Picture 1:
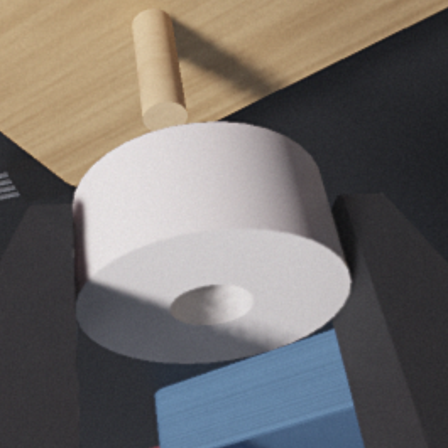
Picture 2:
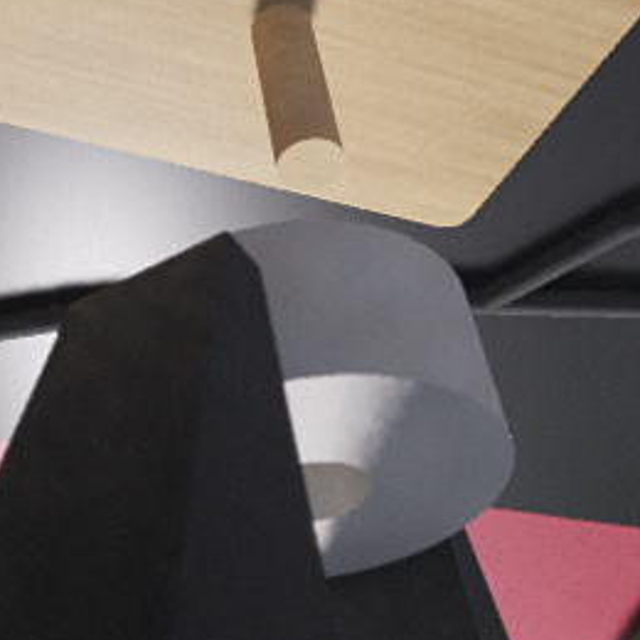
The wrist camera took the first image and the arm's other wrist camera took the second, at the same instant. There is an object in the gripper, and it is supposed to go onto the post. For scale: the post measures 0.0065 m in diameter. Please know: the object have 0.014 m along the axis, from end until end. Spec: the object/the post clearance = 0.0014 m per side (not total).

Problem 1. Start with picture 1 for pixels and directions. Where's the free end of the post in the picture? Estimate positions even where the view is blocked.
(165, 117)
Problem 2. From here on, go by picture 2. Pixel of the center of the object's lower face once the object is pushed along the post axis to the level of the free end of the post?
(254, 180)
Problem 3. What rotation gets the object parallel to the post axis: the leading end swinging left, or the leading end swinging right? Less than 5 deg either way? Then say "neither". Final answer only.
neither
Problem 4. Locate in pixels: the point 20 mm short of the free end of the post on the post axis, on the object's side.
(347, 332)
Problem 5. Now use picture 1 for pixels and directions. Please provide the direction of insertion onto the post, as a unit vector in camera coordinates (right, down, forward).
[-0.06, -0.78, 0.62]
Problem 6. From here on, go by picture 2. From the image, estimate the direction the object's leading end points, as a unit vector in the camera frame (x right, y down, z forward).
[-0.07, -0.78, 0.62]
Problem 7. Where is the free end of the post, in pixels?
(310, 165)
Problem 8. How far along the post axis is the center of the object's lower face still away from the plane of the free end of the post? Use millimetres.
20 mm
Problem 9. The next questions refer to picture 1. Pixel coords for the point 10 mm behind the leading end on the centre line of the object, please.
(206, 272)
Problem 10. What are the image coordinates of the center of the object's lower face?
(196, 203)
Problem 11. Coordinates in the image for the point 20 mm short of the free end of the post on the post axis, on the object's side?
(180, 229)
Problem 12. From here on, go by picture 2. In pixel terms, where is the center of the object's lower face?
(282, 344)
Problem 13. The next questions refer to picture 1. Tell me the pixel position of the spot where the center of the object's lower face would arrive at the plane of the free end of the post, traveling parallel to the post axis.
(178, 91)
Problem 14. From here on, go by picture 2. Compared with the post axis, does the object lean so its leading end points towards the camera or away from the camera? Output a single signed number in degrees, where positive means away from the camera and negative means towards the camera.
-0.2
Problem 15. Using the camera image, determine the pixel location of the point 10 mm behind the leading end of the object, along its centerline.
(301, 445)
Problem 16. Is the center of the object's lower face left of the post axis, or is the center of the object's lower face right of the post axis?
left
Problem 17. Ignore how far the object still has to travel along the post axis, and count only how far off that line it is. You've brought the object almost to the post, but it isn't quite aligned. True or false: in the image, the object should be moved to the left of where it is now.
False
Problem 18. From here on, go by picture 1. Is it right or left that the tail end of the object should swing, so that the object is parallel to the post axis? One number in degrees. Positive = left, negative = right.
-0.4
